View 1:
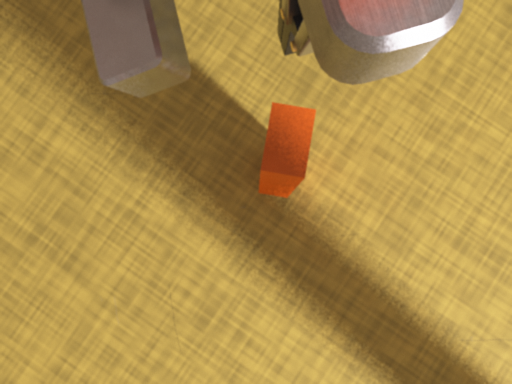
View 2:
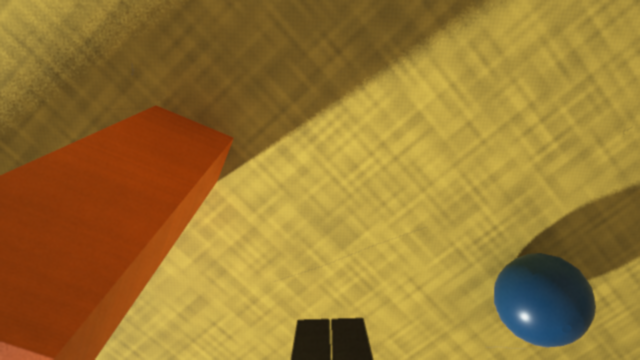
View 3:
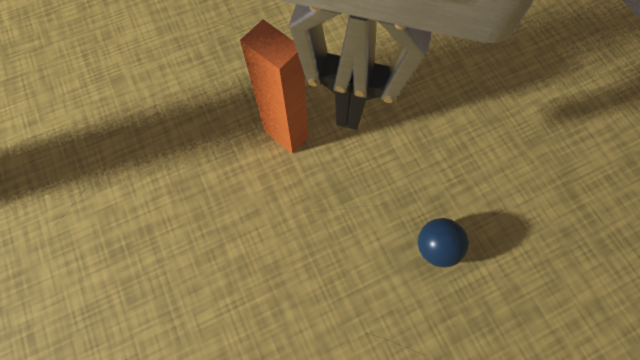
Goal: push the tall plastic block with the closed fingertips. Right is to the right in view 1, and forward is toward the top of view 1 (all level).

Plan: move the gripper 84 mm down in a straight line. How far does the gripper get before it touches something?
About 73 mm
